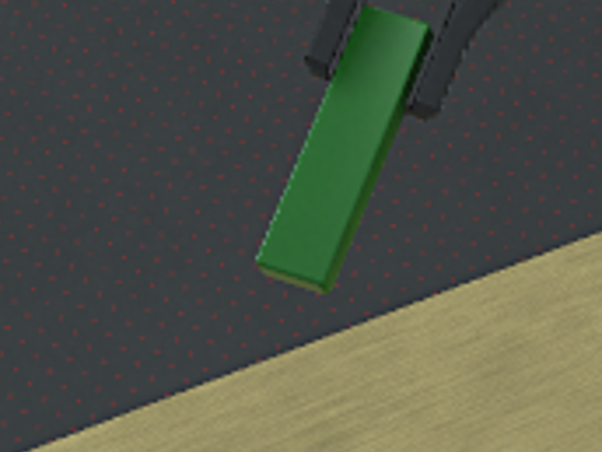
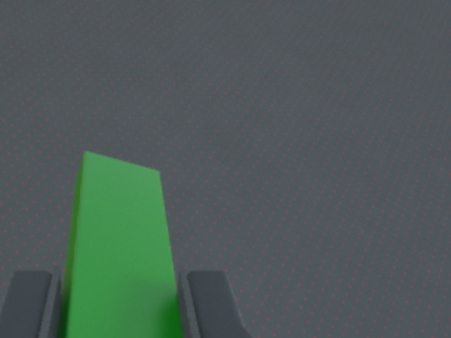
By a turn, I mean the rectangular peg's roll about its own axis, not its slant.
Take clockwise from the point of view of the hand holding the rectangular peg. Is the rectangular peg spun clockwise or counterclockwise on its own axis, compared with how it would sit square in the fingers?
Clockwise
